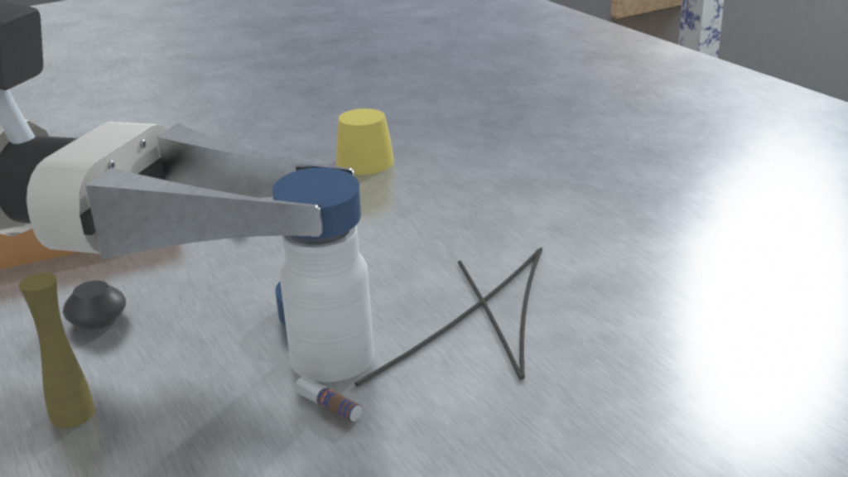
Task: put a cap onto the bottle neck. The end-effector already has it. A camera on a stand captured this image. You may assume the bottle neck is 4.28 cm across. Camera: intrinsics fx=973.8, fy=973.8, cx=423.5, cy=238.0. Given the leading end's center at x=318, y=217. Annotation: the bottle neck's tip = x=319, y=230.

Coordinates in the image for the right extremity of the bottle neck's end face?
x=355, y=226

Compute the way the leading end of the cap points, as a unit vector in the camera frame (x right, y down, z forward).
[0.01, 0.86, 0.52]

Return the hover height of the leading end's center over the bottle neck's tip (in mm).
8.1 mm

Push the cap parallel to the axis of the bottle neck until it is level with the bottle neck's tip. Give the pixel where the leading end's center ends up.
x=319, y=230

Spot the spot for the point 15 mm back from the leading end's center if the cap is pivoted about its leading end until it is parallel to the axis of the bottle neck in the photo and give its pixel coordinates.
x=315, y=193

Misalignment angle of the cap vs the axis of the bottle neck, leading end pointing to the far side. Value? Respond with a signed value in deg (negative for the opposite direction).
3

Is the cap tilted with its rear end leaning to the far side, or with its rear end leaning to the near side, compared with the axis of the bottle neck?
Near side

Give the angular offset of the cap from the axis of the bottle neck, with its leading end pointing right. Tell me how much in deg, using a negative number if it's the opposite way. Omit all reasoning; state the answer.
-1
